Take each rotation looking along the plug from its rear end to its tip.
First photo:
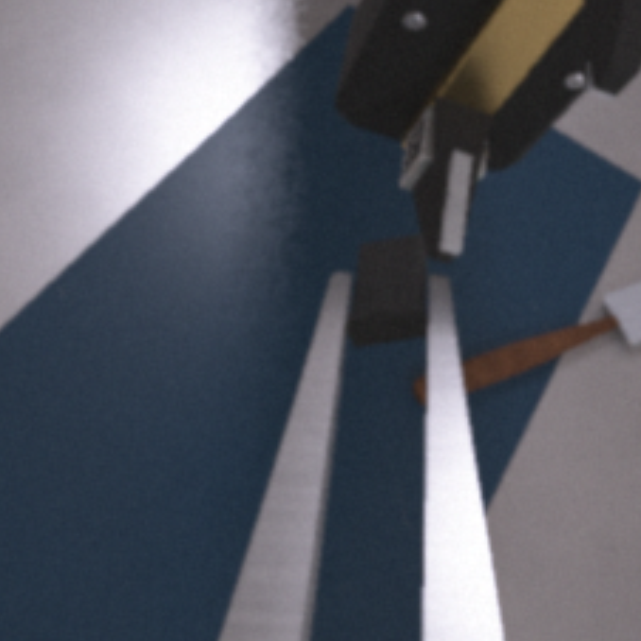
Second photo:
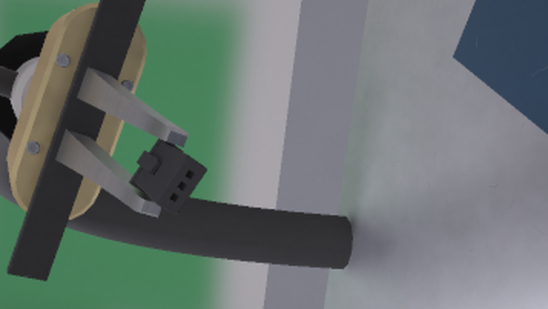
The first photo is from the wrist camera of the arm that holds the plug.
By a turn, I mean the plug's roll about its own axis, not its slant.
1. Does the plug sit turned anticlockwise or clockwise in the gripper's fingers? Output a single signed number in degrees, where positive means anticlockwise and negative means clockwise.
15
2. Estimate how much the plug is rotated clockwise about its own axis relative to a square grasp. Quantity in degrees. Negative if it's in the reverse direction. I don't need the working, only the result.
-15
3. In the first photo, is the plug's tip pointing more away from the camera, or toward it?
away
